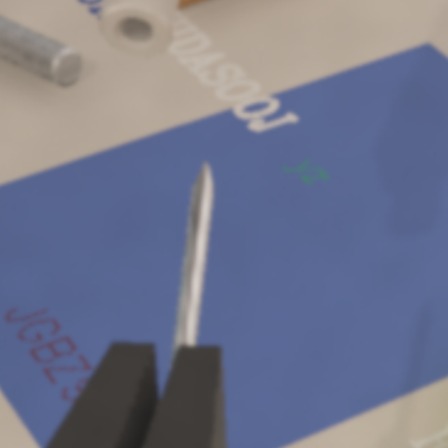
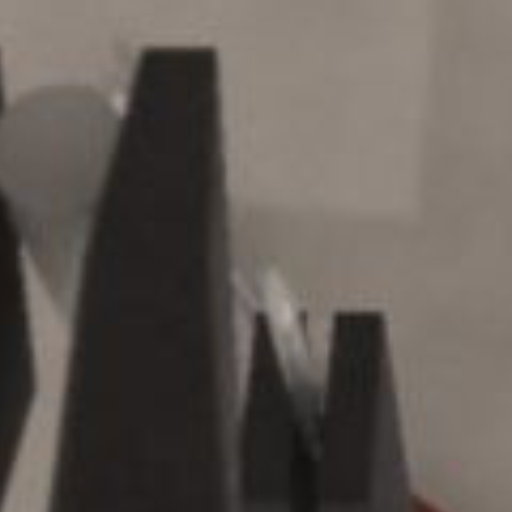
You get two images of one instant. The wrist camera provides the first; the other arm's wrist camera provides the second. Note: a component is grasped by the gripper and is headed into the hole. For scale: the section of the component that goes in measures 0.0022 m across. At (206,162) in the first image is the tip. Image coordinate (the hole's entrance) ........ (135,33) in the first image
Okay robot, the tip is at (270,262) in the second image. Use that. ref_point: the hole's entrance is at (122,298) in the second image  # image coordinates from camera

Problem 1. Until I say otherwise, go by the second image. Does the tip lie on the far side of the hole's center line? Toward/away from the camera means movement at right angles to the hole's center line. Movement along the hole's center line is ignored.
yes
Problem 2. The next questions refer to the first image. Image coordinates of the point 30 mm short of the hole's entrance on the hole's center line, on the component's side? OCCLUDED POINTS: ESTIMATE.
(101,258)
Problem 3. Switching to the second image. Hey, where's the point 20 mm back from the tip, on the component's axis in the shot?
(294,356)
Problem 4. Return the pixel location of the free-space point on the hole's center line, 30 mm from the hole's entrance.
(180,437)
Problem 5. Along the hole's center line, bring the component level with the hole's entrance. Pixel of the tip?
(253,198)
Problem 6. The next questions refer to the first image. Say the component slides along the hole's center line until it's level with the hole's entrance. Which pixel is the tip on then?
(216,81)
